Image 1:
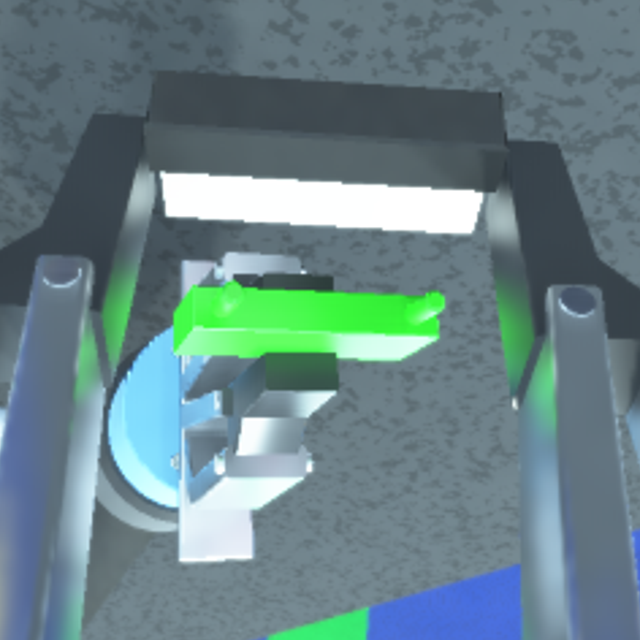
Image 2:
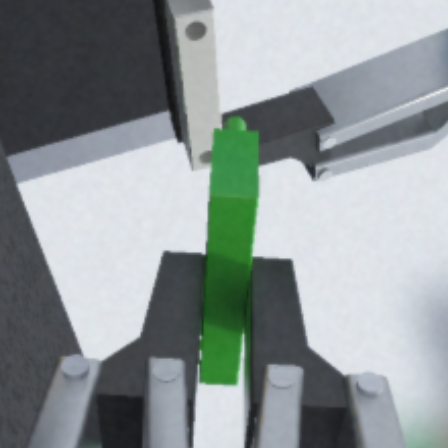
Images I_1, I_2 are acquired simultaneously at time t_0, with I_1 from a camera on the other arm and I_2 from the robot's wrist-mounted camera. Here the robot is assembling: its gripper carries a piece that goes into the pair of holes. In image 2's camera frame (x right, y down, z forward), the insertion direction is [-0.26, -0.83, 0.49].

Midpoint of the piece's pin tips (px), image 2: (229, 202)
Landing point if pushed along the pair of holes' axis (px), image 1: (350, 202)

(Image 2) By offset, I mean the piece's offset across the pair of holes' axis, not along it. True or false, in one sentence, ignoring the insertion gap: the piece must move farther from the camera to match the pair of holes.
False, it must not move farther from the camera.
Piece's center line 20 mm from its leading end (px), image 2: (227, 256)

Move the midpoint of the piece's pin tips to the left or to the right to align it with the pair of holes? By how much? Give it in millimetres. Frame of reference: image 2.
Right, 1.7 mm

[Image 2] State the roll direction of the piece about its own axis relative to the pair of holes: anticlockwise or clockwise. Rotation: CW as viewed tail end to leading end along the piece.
Clockwise

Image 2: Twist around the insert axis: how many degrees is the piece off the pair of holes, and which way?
8°, clockwise
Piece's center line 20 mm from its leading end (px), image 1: (308, 321)
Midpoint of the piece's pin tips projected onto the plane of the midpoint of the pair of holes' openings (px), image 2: (200, 116)

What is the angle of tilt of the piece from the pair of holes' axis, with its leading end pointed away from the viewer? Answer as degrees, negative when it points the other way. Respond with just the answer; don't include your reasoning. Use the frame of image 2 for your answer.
+18

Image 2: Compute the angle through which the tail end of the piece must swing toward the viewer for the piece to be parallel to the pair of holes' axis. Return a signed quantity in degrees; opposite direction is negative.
-18
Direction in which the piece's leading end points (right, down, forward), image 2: [0.01, -0.70, 0.71]
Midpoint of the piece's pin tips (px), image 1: (338, 296)
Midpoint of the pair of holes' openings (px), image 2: (202, 100)
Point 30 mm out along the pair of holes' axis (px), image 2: (232, 188)
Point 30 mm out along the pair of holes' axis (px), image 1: (312, 298)
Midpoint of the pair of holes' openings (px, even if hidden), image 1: (320, 204)

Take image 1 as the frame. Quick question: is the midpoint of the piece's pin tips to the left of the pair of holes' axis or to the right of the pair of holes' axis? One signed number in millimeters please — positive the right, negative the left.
+5.0

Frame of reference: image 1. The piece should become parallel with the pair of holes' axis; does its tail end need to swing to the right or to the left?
Right

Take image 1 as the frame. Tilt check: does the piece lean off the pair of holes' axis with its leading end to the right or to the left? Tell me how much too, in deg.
Right, 16 degrees
